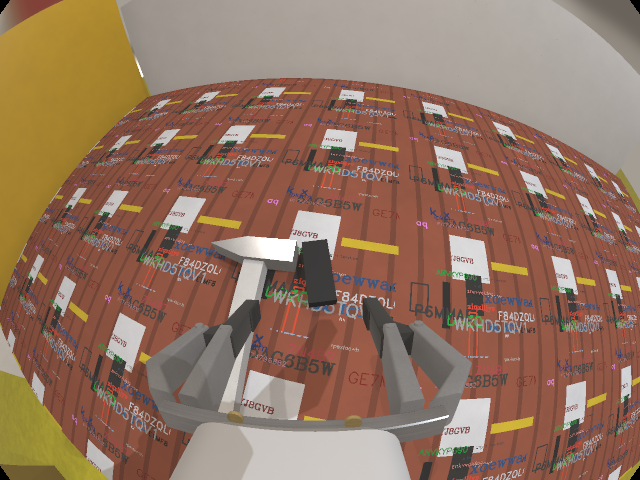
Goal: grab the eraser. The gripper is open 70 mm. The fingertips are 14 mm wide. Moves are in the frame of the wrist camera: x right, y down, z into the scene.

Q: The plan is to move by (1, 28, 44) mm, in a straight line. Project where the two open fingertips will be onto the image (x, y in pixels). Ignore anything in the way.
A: (274, 325) and (354, 324)

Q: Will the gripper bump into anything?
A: Yes.
